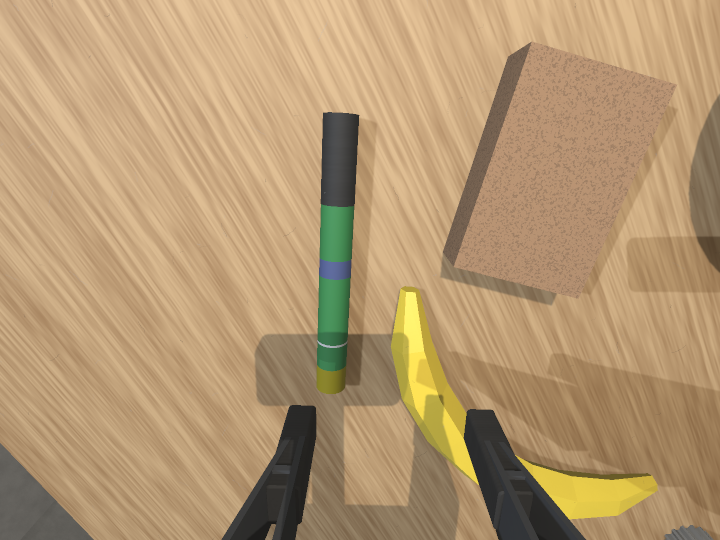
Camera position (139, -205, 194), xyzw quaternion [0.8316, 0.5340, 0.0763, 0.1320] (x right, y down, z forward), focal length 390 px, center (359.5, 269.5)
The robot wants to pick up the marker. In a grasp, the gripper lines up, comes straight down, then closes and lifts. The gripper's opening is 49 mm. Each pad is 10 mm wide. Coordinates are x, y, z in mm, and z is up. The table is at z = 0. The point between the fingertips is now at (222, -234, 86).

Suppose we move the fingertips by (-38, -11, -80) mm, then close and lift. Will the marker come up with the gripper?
Yes

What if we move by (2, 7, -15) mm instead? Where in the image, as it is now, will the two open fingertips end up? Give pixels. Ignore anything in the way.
(341, 391) and (475, 394)

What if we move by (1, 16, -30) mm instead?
(362, 359) and (485, 362)

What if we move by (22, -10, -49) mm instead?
(331, 392) and (435, 395)

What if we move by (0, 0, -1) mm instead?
(317, 418) and (463, 422)

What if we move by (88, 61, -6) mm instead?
(561, 530) and (690, 533)

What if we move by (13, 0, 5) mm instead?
(332, 461) and (482, 464)
